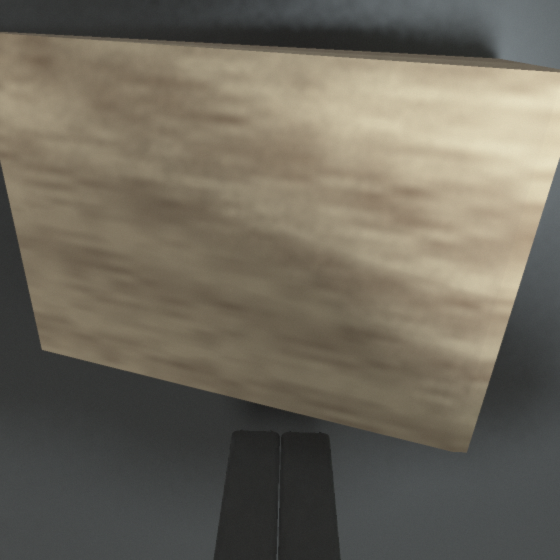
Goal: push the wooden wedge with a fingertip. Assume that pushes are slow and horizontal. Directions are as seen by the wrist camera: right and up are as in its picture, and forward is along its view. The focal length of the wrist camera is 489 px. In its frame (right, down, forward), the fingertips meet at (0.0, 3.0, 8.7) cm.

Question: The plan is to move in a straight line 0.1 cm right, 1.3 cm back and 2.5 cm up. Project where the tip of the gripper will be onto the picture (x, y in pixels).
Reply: (287, 316)

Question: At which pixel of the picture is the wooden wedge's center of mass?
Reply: (295, 242)

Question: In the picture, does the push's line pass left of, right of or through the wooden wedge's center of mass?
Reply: Through it

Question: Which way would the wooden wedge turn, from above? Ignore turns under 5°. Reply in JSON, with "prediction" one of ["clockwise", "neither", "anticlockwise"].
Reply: {"prediction": "neither"}
